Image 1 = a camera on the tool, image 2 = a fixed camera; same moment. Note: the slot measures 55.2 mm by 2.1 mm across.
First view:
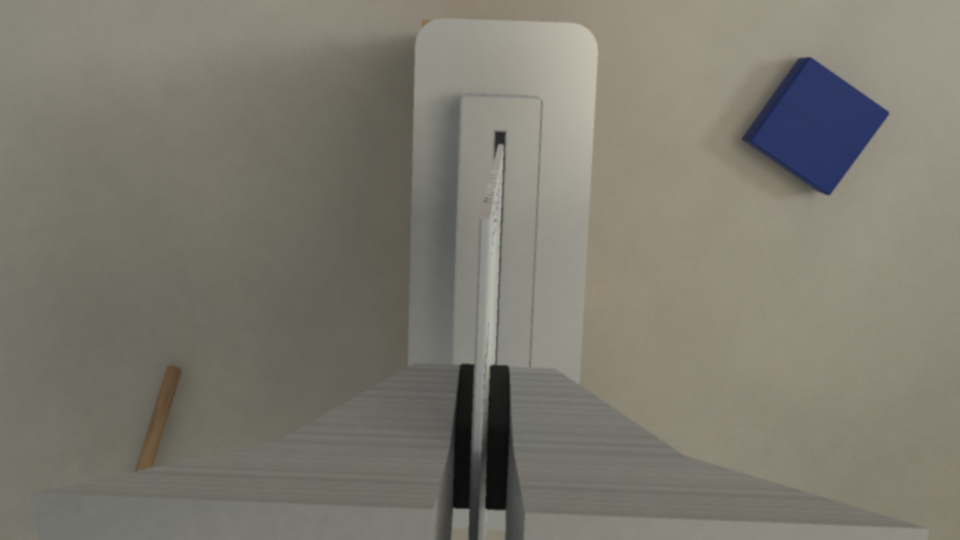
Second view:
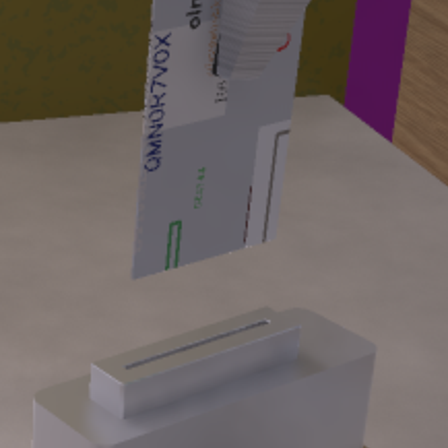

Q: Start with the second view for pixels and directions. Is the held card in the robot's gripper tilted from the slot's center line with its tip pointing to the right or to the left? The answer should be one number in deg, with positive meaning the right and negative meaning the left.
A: -1

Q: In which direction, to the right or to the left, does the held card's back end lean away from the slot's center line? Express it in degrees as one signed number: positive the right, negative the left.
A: 1

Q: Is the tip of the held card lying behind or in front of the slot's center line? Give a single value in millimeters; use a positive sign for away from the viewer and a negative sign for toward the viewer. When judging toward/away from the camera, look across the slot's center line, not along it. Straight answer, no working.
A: 0.0

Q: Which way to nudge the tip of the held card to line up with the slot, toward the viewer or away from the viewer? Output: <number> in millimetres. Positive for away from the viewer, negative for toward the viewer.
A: 0.0

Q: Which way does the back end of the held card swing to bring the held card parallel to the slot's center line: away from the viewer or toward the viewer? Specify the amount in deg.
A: 0 degrees

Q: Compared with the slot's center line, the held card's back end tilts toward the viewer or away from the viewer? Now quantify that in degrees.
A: 0 degrees
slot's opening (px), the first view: [495, 270]
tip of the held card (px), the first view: [495, 300]
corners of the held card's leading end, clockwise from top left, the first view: [498, 152], [503, 152], [492, 440], [487, 440]
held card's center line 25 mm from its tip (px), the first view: [491, 337]
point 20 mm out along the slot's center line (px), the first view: [495, 290]
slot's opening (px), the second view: [198, 343]
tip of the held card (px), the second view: [204, 259]
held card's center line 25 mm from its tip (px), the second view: [213, 179]
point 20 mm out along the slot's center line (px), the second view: [202, 283]
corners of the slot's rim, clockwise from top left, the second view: [123, 365], [264, 319], [269, 322], [128, 368]
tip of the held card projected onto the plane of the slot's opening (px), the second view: [198, 343]
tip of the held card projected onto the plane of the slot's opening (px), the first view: [495, 270]
